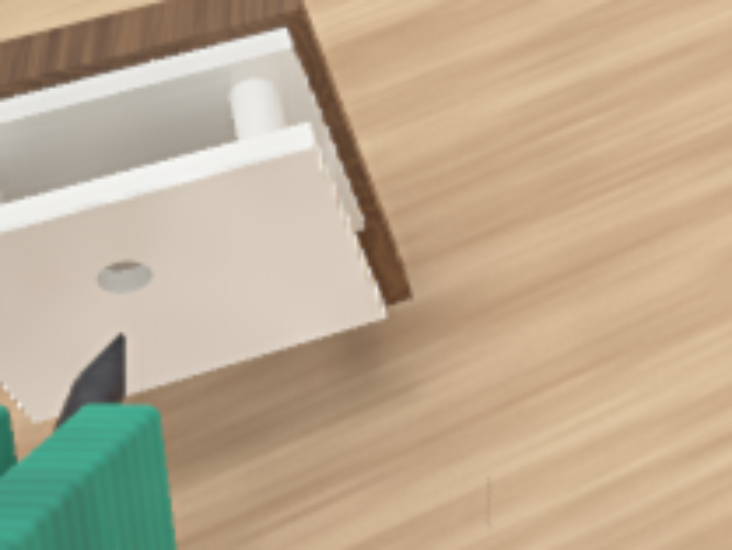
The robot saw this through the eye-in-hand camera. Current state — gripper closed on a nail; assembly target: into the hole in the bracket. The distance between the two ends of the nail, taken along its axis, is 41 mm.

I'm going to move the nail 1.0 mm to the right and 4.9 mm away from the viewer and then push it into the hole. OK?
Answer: Not yet. Swing the nail's back end 20.2° to the right and 8.8° away from the viewer, pivoting on its tip. Then make that move, and slide it straight in.
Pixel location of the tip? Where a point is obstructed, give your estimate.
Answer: [121, 336]
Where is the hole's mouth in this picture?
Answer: [124, 277]
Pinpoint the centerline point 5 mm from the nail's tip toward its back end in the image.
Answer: [106, 372]
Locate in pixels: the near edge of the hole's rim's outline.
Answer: [122, 261]
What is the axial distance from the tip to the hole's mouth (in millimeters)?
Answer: 11.1 mm
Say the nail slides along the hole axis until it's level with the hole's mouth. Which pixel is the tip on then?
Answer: [110, 249]
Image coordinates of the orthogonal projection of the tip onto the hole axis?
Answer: [136, 363]
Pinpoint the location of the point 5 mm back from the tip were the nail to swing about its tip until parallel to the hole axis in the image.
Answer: [126, 377]
